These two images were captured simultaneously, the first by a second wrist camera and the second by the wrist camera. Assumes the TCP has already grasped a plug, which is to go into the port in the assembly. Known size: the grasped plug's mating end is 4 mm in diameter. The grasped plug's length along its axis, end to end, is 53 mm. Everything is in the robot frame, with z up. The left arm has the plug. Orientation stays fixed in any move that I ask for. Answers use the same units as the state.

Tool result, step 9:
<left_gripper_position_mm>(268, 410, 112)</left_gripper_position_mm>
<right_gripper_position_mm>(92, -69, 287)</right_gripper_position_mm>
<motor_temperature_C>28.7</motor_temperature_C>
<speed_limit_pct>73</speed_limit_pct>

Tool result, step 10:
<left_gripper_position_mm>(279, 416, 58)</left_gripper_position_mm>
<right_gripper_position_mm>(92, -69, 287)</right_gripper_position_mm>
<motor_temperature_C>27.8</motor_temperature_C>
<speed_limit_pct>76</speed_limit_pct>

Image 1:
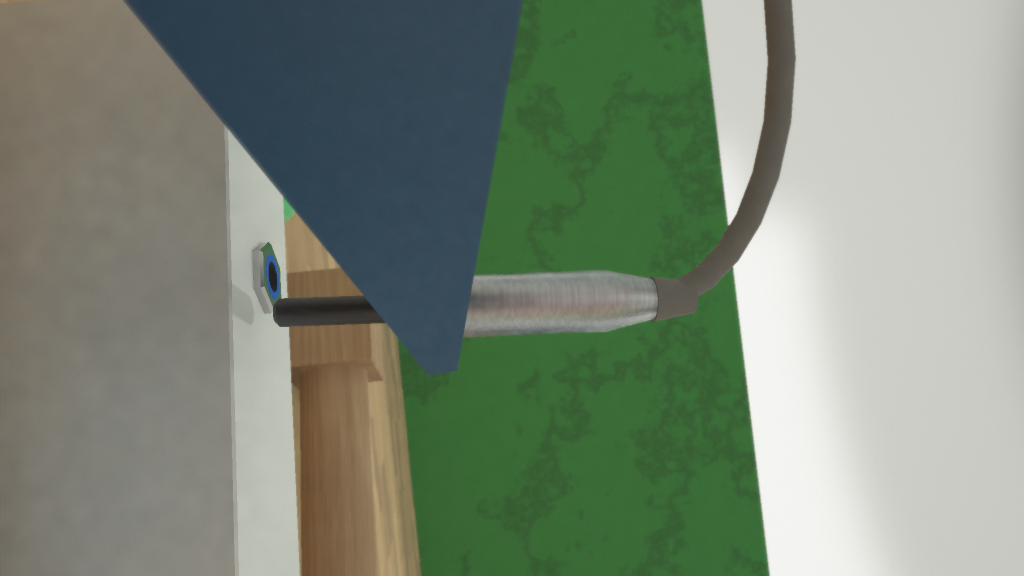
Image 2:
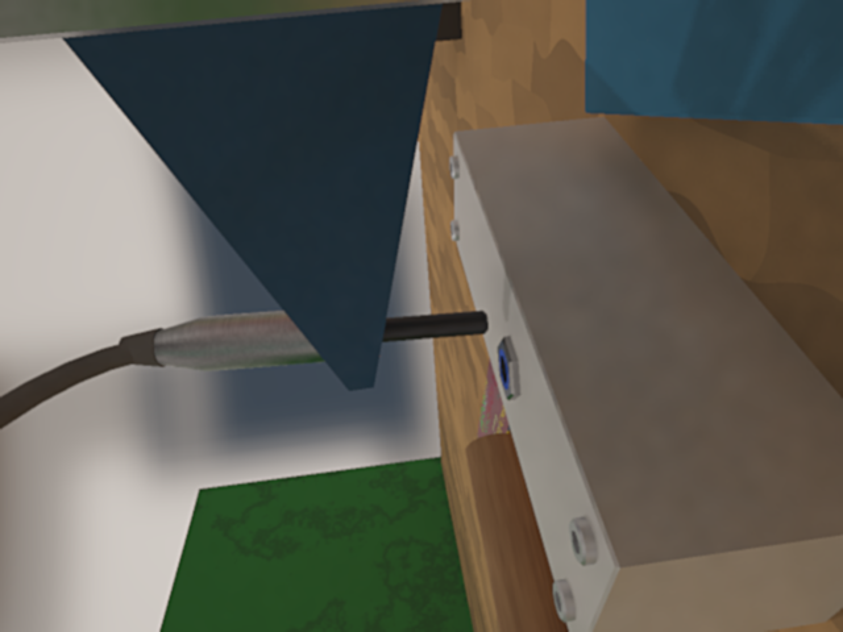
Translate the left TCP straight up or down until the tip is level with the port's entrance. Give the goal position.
(279, 416, 57)

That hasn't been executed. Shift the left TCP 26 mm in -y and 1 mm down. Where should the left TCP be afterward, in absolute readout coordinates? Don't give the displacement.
(279, 390, 57)
